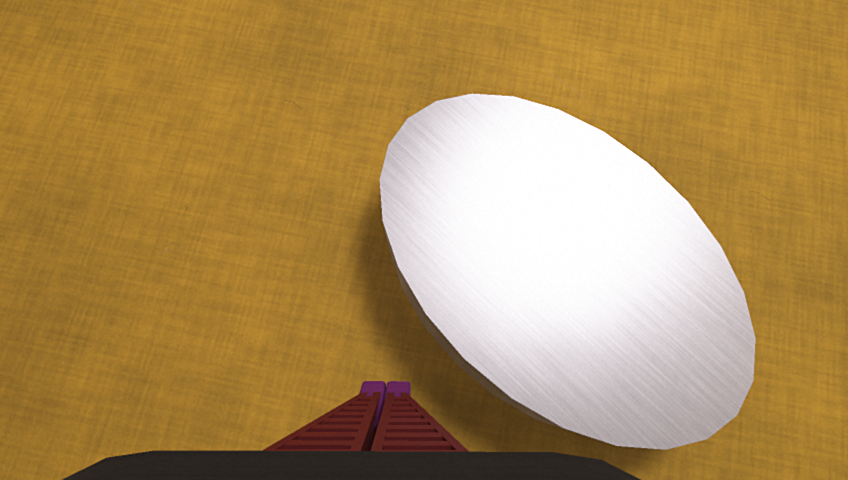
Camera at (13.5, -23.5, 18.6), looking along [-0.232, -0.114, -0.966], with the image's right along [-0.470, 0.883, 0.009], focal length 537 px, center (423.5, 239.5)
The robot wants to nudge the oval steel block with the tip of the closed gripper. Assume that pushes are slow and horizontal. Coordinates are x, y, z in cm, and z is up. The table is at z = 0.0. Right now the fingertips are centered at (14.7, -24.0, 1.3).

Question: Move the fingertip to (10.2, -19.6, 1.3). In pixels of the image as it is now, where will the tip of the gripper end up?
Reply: (576, 346)

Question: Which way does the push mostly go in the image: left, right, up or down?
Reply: right

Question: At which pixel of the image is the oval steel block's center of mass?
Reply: (547, 268)

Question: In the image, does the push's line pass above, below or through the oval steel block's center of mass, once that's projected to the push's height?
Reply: Below it

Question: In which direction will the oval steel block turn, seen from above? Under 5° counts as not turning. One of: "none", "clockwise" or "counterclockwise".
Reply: counterclockwise
